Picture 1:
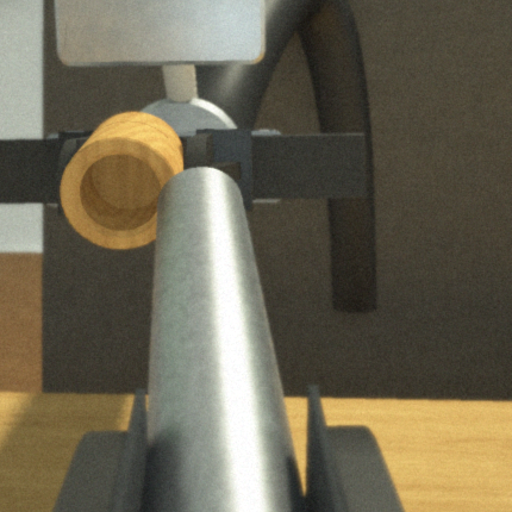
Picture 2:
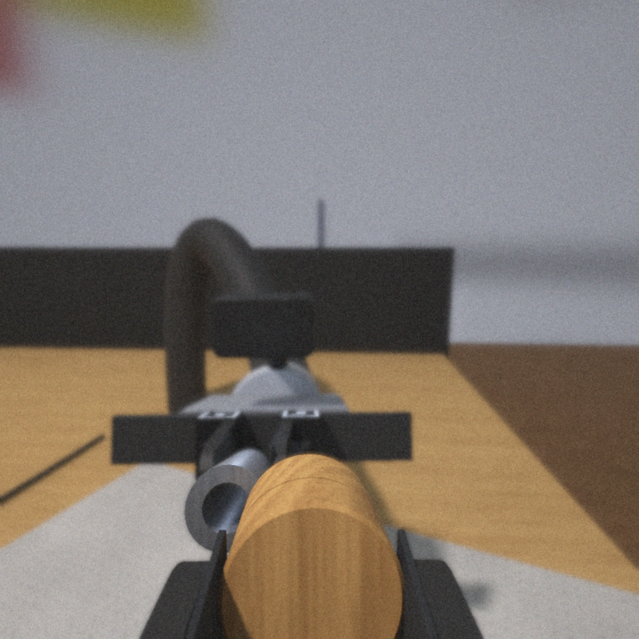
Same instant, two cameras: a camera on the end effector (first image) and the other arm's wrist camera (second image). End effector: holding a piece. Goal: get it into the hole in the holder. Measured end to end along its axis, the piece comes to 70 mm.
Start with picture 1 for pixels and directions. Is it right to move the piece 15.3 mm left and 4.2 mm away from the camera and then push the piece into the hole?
Not yet. Tilt the piece's tail end 6.1° left and 10.0° towards the camera, pivoting on its leading end. Then make that move, and guide it straight in.
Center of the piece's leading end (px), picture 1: (200, 204)
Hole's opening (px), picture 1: (119, 194)
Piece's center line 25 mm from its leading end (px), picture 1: (207, 298)
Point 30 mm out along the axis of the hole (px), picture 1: (86, 269)
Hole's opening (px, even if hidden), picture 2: (308, 519)
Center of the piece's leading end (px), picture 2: (226, 507)
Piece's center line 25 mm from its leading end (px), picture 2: (237, 490)
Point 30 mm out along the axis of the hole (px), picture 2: (306, 469)
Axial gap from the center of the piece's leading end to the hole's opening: 6.2 mm
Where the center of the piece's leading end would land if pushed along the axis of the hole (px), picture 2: (220, 521)
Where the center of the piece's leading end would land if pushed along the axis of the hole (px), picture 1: (200, 192)
